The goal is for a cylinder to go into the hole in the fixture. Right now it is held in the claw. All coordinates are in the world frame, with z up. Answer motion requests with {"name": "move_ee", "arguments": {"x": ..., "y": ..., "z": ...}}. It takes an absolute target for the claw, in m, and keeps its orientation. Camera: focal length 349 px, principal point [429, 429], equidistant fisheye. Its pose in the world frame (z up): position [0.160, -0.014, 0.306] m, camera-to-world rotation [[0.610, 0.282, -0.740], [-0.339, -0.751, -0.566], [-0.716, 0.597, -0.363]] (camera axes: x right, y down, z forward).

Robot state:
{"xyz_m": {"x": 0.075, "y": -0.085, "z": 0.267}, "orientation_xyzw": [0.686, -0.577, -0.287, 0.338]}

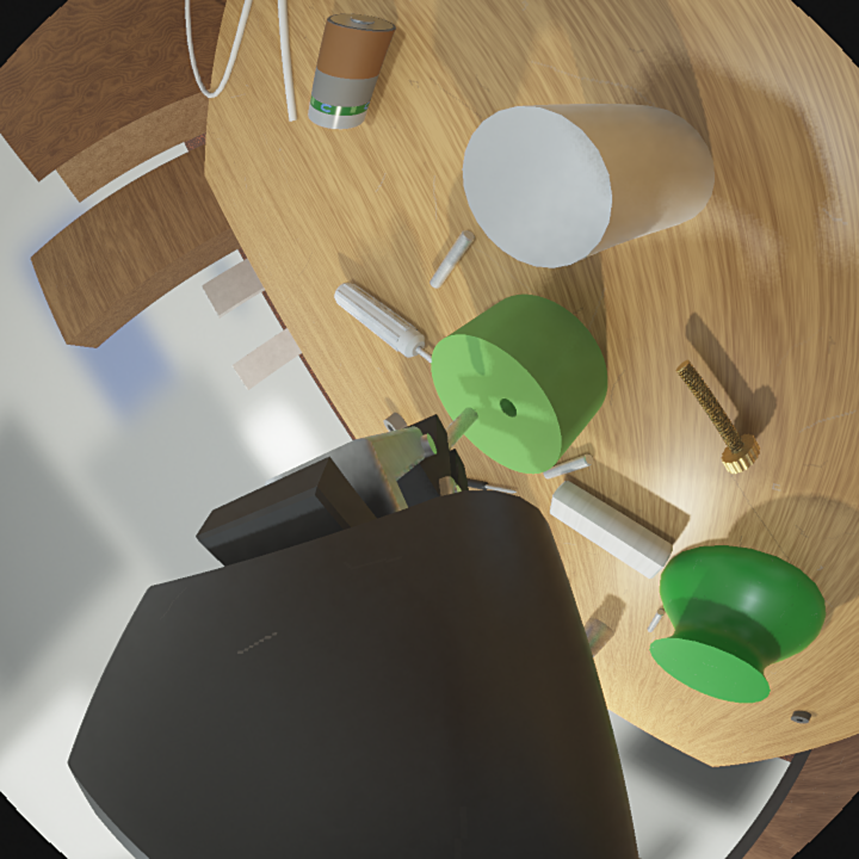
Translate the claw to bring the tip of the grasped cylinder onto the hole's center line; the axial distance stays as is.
{"name": "move_ee", "arguments": {"x": 0.085, "y": -0.086, "z": 0.267}}
